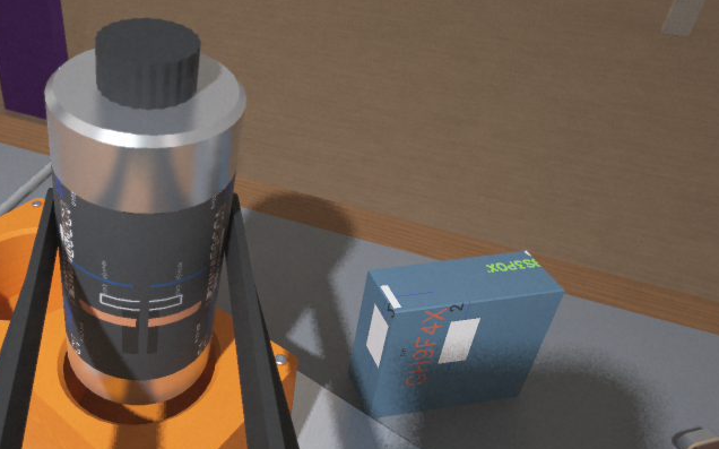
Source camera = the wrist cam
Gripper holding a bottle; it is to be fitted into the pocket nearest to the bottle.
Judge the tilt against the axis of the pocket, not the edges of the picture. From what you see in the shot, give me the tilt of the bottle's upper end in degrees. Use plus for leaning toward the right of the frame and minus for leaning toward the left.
4°

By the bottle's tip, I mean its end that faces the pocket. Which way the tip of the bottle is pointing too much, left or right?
It points too much to the left.

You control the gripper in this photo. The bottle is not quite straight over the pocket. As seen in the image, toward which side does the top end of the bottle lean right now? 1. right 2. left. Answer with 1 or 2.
1

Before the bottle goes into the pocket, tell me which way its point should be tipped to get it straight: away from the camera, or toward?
Toward

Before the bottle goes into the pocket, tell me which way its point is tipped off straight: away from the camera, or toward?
Away

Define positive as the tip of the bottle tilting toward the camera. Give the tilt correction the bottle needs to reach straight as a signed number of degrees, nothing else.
5
